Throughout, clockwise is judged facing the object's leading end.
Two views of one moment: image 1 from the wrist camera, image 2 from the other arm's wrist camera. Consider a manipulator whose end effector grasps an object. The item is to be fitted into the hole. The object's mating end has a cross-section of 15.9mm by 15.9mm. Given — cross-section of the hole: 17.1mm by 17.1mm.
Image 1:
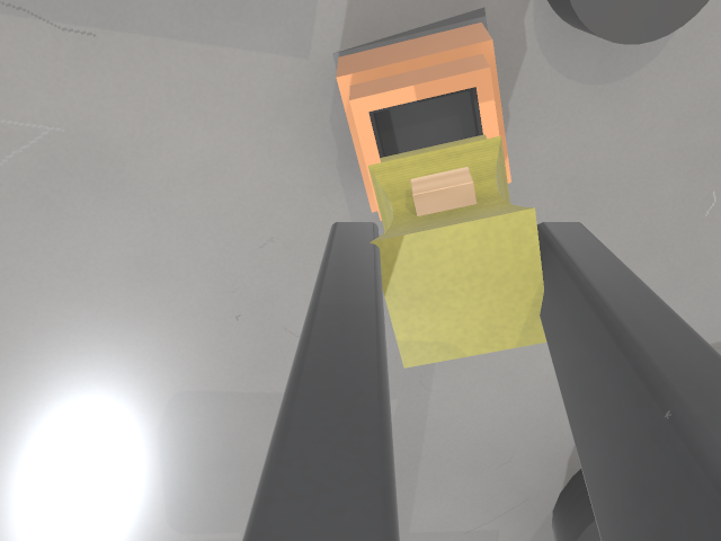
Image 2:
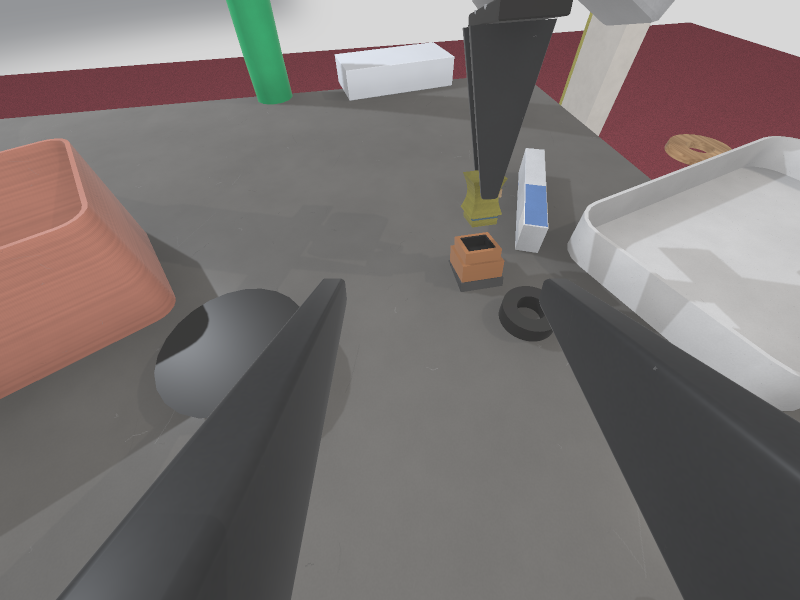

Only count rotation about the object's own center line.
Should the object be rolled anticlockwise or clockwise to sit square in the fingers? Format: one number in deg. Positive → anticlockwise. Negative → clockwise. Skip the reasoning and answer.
14
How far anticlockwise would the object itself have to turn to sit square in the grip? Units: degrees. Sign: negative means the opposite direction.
14
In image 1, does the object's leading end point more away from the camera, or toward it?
Away
